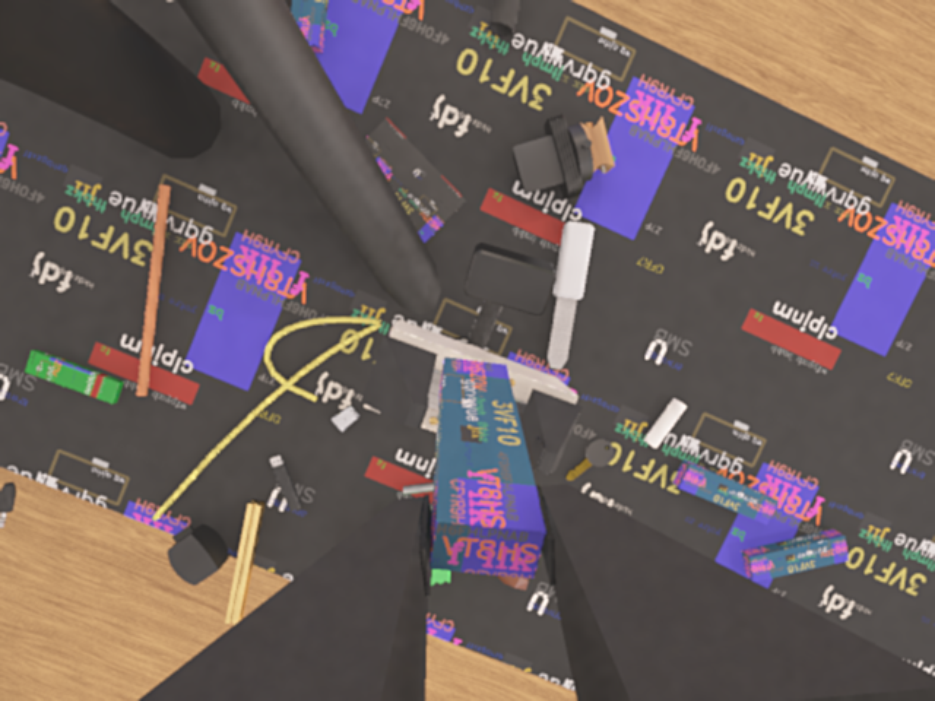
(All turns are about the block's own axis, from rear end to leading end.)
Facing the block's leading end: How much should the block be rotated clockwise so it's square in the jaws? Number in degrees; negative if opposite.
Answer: 13.1
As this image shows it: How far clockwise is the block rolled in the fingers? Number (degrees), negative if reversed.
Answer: 13.1
